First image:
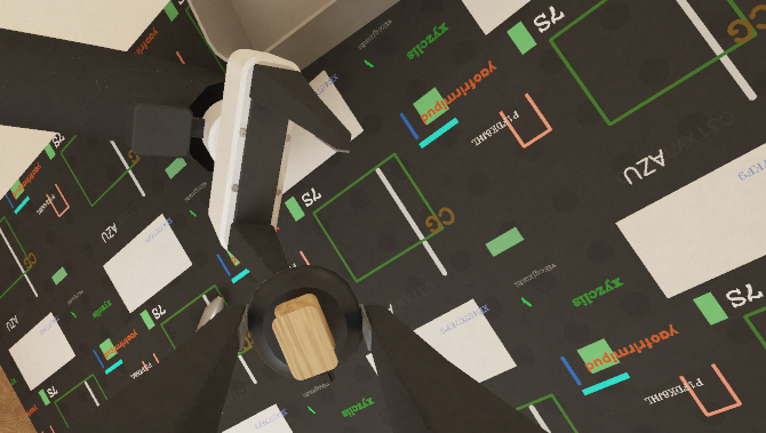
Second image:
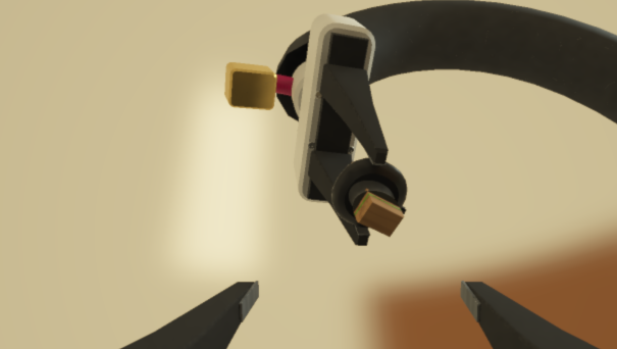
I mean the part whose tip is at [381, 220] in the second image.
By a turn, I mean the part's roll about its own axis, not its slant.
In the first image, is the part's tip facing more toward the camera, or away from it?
away
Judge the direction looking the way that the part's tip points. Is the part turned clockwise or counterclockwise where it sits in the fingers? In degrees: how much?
21.6° counterclockwise
